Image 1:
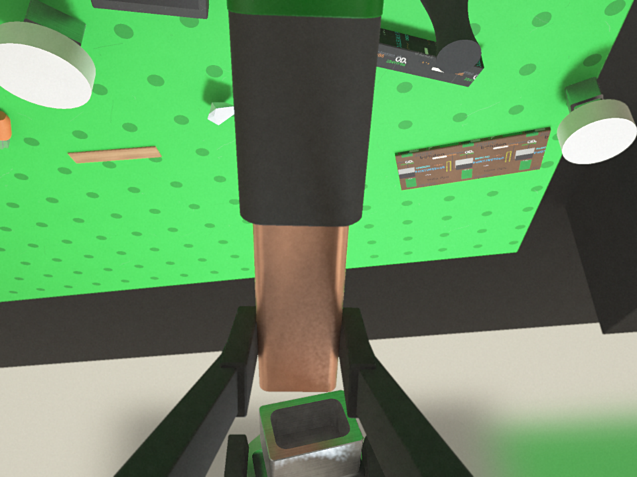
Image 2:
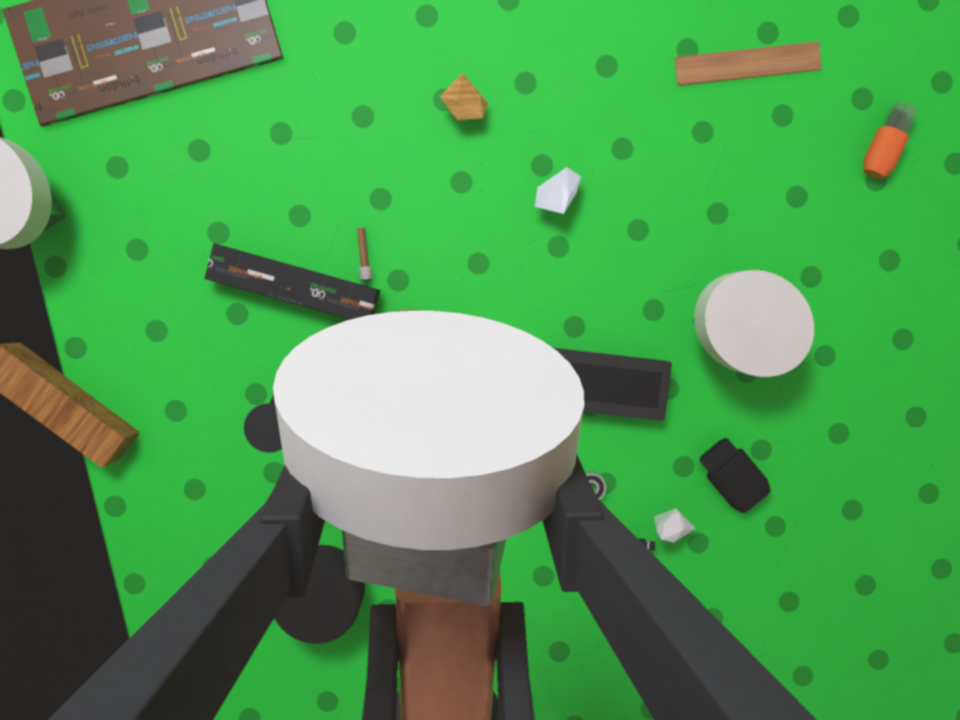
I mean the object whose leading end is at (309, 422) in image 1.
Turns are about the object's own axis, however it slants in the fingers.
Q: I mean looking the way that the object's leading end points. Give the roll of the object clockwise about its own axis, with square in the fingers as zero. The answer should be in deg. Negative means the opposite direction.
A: 14

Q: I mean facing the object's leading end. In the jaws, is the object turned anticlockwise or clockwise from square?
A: Anticlockwise

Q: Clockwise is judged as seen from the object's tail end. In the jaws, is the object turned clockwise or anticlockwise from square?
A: Clockwise

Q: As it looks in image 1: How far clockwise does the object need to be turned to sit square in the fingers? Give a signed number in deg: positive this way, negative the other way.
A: 14
